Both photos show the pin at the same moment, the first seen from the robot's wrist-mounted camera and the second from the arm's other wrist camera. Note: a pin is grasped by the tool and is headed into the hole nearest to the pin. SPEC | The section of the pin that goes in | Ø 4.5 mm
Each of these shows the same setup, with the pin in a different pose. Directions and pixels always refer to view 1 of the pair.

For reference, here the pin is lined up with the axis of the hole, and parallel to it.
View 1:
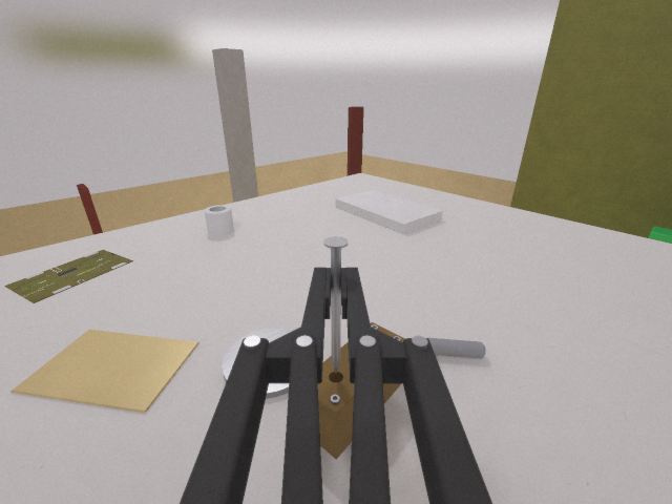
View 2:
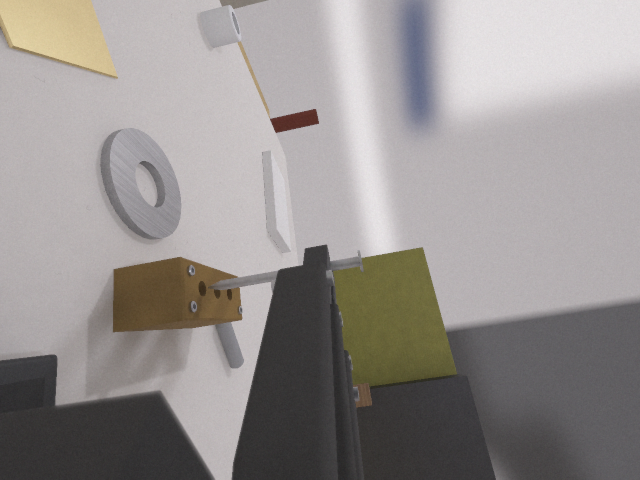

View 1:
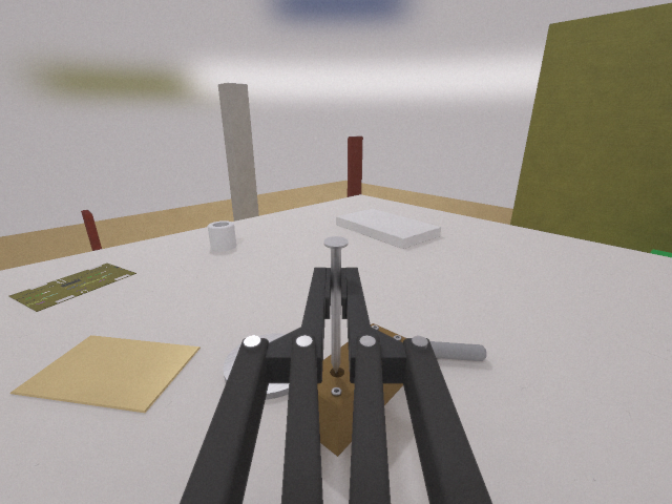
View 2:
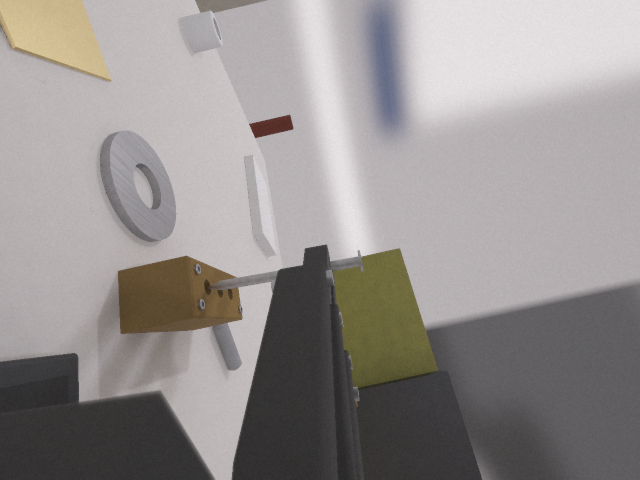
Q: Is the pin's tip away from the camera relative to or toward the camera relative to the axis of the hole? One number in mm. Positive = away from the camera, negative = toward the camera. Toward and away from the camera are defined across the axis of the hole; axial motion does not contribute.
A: -2

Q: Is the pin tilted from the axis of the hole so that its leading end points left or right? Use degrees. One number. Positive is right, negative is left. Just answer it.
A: -0.1

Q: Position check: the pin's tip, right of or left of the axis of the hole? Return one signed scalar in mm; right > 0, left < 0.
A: -1

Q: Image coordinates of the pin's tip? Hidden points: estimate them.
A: (335, 372)

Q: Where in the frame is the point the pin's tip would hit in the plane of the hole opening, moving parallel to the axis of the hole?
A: (336, 374)

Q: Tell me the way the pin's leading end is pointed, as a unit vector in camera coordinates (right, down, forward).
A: [0.00, 0.90, 0.44]

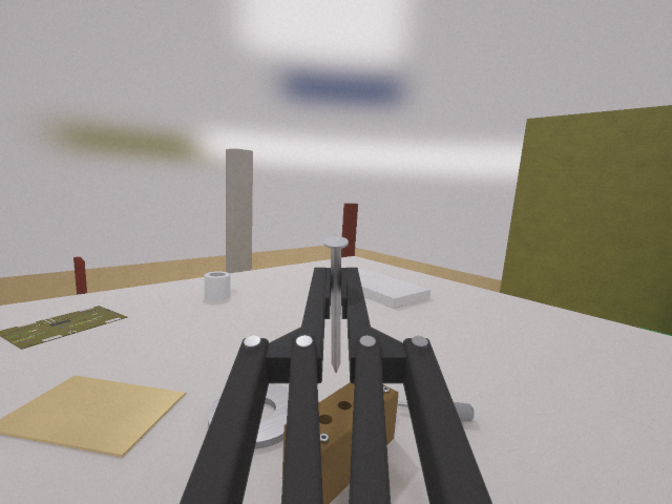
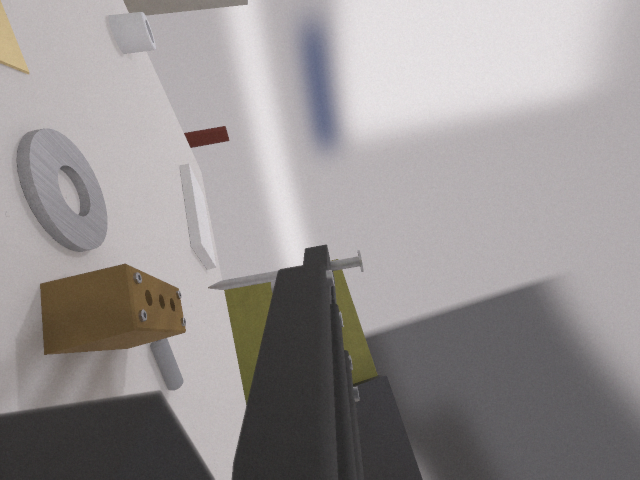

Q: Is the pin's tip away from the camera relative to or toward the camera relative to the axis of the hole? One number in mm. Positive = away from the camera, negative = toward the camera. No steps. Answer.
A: +3

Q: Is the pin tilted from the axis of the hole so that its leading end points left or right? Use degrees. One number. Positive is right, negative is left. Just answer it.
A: +2.9

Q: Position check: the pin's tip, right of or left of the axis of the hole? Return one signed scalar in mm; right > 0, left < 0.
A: +4

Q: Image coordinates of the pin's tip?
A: (335, 372)

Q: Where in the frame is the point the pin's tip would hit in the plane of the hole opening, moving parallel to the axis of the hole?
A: (333, 416)

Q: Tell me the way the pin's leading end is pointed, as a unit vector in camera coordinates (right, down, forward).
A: [0.00, 0.90, 0.44]
